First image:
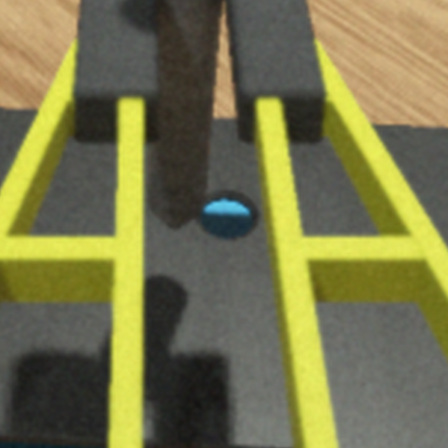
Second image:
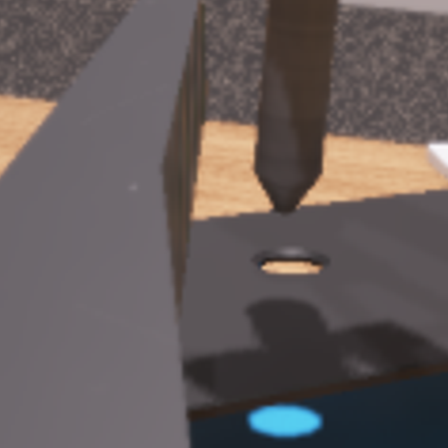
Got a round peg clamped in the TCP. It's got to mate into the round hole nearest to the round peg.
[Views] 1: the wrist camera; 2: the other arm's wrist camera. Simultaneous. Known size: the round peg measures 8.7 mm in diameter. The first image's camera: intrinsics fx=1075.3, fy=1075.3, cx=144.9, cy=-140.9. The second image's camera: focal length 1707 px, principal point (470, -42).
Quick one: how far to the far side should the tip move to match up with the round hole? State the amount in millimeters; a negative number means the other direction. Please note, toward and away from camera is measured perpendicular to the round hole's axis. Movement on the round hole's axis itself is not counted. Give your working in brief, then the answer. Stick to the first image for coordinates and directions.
The first image: tip at (174, 222), round hole at (226, 214)
The second image: tip at (283, 210), round hole at (291, 260)
Let g be the gap along the axis, d the offset away from the first image's camera, and s the offset to the right in the first image
s ≈ -8.1 mm
In the first image it looks -1.8 mm out along the axis: 0.68 g + 0.73 d + 0.02 s = -1.8
In the second image it looks 6.2 mm out along the axis: 0.95 g + 0.27 d + 0.14 s = 6.2
Solving: g = 11.4 mm, d = -12.8 mm
Answer: 12.8
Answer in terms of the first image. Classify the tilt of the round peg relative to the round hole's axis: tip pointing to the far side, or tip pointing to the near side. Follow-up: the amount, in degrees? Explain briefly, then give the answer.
If it were straight, the round peg would be seen about 42° from end-on
It's seen about 40° from end-on
Its top leans 42 - 40 = 2° to the near side, so its tip points to the far side
Answer: Far side, 2°
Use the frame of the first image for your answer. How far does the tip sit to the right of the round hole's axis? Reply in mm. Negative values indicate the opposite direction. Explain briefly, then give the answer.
Tip at (174, 222), round hole at (226, 214)
Gap along the axis ≈ 11.3 mm
Pushed straight in, it lands at (173, 274)
Its miss has a component of 50.7 px left
Scale that way ≈ 6.27 px/mm
Offset = 50.7 / 6.27 = 8.1 mm
Answer: -8.1
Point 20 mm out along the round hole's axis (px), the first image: (232, 122)
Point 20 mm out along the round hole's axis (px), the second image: (297, 116)
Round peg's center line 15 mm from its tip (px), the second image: (294, 95)
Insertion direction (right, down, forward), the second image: [-0.06, 0.99, 0.13]
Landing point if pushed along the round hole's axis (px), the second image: (280, 296)
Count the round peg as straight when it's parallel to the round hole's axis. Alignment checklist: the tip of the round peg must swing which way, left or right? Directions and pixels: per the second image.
right
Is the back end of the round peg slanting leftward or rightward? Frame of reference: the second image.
It slants rightward.
